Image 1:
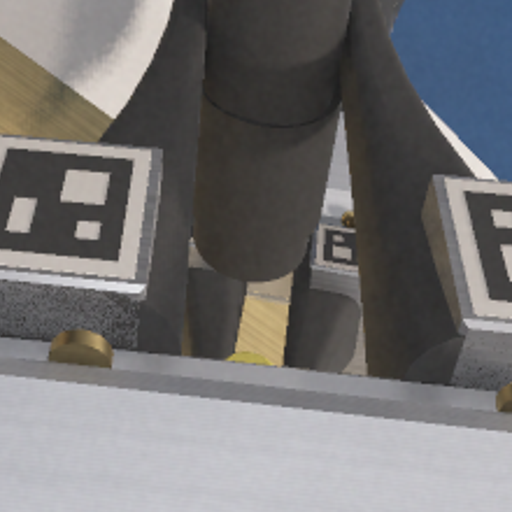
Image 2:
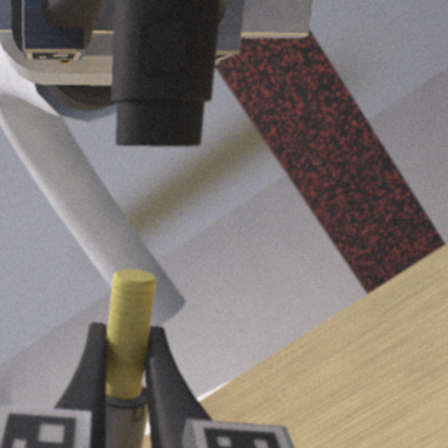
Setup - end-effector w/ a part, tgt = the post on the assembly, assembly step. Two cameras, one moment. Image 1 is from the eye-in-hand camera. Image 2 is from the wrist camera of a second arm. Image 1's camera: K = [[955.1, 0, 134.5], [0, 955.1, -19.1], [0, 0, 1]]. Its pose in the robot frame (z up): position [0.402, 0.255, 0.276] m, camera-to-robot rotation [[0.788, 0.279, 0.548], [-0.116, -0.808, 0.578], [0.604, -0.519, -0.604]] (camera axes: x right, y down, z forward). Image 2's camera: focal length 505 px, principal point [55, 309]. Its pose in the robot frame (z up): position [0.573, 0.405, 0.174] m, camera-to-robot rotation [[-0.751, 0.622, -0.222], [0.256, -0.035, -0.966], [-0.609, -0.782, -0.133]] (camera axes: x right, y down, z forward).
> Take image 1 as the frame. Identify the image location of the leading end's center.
[249, 237]

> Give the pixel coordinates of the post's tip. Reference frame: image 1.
[248, 374]

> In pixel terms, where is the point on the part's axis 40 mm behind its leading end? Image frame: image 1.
[275, 35]

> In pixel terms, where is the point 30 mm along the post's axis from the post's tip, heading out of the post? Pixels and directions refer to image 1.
[256, 246]

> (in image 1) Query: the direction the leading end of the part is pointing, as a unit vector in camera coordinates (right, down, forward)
[-0.02, 0.83, 0.55]

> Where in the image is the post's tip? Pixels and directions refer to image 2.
[135, 275]

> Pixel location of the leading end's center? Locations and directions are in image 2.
[157, 145]

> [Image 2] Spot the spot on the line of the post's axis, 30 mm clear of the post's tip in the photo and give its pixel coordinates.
[150, 145]

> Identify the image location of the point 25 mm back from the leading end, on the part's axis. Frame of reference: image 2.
[166, 13]

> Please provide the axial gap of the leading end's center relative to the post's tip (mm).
30 mm

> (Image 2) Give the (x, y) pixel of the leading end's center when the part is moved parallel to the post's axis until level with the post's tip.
[140, 277]

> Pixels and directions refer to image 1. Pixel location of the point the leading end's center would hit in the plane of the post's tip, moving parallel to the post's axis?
[242, 365]

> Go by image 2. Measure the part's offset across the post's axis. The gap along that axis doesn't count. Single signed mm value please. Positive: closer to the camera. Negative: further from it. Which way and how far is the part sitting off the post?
1

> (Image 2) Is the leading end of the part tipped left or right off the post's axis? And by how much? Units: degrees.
Right, 3°

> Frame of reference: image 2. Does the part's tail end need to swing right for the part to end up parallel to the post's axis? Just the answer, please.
Yes

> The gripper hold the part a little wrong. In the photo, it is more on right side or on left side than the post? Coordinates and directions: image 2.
Right side

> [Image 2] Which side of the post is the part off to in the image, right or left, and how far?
Right, 1 mm

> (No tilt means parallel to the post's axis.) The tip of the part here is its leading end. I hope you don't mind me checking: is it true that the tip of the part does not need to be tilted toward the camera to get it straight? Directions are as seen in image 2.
Yes

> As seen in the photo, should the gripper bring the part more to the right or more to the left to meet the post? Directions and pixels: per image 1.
It should bring it more to the right.

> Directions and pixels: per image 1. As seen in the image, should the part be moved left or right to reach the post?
Right
